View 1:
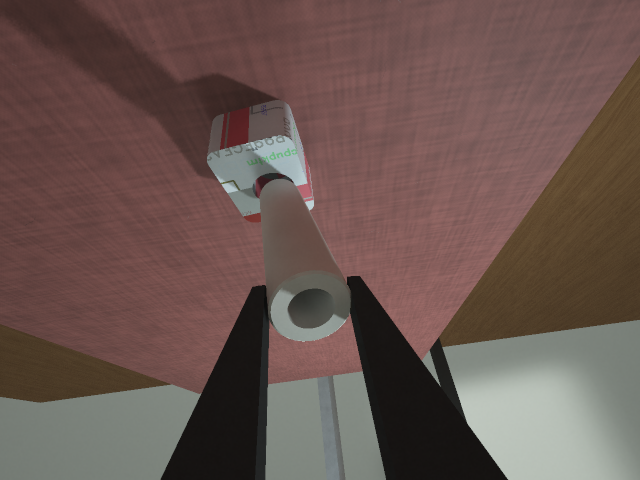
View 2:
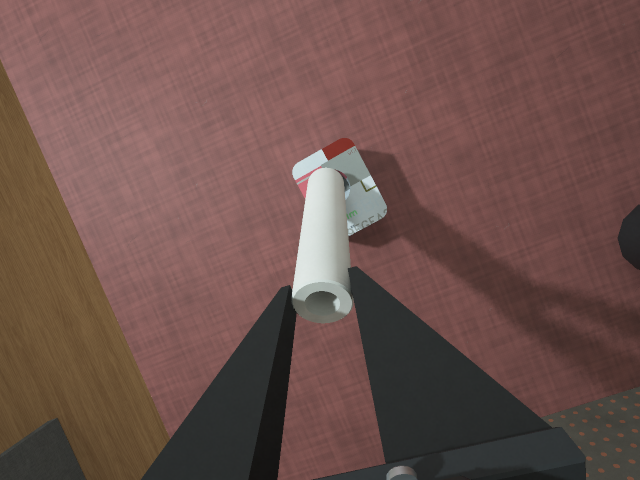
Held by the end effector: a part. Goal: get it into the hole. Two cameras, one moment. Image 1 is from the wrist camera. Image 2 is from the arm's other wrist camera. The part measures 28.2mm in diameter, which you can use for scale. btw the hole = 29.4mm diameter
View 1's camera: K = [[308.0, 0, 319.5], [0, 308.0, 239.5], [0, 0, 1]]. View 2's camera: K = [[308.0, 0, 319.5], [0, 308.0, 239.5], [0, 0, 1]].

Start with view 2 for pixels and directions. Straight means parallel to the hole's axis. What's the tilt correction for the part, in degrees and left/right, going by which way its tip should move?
2° right
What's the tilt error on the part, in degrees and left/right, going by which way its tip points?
2° left
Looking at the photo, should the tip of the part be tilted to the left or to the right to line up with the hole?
To the right.
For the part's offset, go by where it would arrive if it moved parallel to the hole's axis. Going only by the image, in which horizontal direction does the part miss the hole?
Leftward
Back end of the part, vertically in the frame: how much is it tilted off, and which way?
31°, down
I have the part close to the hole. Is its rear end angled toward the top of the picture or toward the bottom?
Bottom
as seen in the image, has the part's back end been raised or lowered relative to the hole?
it's been lowered.
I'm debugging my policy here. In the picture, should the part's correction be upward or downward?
Downward
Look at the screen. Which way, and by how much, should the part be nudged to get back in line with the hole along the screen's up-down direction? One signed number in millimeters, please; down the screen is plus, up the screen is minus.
+1.8 mm
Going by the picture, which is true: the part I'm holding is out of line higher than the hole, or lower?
higher
